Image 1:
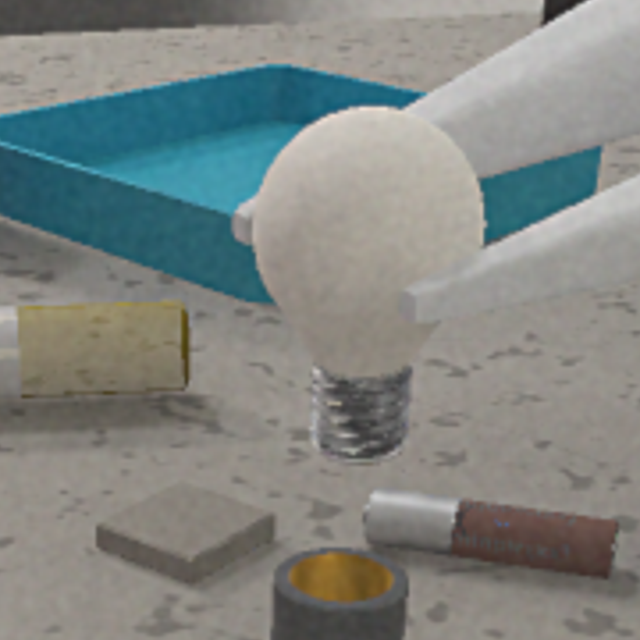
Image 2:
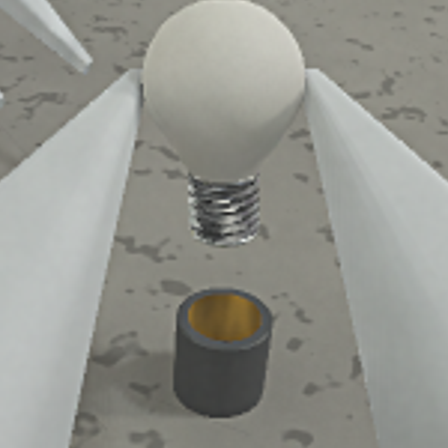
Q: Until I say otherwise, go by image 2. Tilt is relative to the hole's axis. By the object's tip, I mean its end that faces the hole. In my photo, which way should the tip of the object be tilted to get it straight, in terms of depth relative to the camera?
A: Away from the camera

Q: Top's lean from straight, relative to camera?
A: 6° away from the camera.

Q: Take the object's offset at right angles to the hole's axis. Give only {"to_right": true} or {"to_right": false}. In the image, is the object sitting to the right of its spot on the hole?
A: {"to_right": false}

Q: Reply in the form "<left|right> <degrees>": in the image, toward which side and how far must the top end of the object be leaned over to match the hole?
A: right 4
